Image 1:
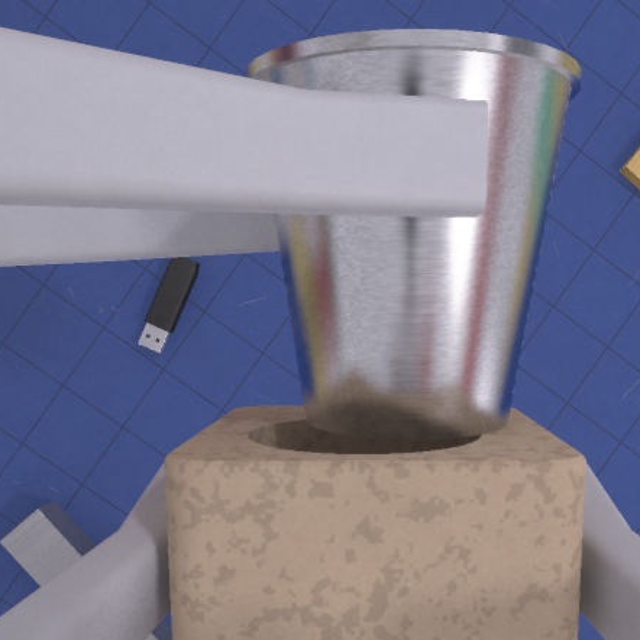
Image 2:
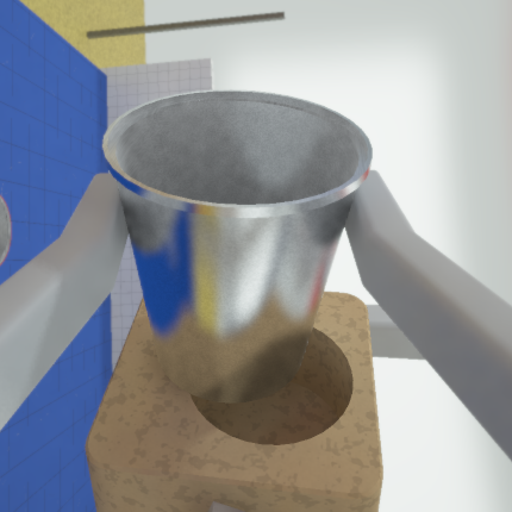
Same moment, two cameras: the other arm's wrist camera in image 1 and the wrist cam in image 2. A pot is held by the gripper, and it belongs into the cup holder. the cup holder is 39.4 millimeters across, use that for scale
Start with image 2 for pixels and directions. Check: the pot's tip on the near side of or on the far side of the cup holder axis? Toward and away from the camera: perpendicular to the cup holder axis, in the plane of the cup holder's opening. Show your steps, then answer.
Image 2: tip at [229, 343], cup holder at [269, 372]
Image 1: tip at [406, 418], cup holder at [364, 432]
Let g be the gap along the axis, d the offset away from image 2's camera, and s the offset to the right in image 2
s ≈ -9.7 mm
In image 2 it looks 6.7 mm out along the axis: 0.69 g + 0.73 d + 0.03 s = 6.7
In image 1 it looks 2.6 mm out along the axis: 0.99 g + 0.02 d - 0.16 s = 2.6
Solving: g = 0.9 mm, d = 8.7 mm
Final answer: far side
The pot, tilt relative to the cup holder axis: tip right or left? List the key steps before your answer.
Tip at [229, 343]
50 mm back along its center line: [236, 168]
If it were straight, that would be at [225, 168]
The difference has a component of 10.6 px right
At about 4.65 px/mm, that's 10.6 / 4.65 = 2.3 mm
Its back end leans asin(2.3 / 50) = 3° that way, so its tip points left
Final answer: left
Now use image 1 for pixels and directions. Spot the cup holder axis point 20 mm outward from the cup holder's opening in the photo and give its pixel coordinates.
[364, 313]
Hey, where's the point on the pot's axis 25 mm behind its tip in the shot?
[408, 279]
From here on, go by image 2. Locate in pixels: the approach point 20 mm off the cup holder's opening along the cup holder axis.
[270, 308]
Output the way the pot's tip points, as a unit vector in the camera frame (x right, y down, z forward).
[-0.03, 0.89, 0.45]
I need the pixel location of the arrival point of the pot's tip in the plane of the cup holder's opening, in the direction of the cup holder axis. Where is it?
[229, 346]
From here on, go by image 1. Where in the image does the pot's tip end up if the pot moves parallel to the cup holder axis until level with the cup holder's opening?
[406, 423]
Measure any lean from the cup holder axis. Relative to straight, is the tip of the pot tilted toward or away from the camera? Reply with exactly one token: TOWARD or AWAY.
AWAY
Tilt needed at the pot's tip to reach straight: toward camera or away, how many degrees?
Toward, 3°
